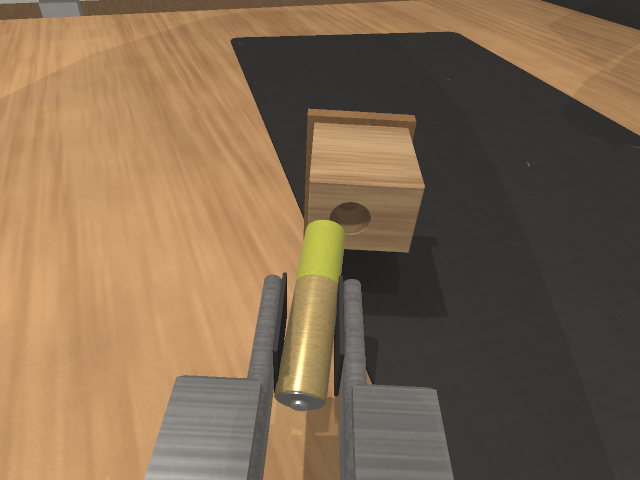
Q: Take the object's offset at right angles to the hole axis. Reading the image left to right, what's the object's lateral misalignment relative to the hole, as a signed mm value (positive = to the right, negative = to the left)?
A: -6.7 mm

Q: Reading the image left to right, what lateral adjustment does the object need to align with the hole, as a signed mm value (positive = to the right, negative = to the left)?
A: +6.7 mm

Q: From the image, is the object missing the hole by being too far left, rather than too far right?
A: Yes

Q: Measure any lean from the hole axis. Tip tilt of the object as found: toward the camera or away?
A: As found, the tip is tilted 11° toward the camera.

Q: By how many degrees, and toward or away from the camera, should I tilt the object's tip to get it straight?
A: 11 degrees, away from the camera.

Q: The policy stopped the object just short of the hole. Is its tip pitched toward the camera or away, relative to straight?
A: Its tip is pitched toward the camera.

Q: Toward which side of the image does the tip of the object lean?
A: Right

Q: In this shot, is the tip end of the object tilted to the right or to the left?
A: It's tilted to the right.

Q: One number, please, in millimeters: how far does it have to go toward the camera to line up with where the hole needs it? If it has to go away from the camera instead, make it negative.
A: -3.0 mm
